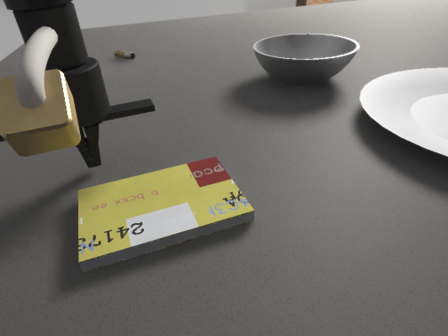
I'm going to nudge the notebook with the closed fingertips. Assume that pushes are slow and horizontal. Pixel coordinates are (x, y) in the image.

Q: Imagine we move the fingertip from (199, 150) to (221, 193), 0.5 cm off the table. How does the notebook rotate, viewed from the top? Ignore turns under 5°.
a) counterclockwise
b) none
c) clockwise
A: c
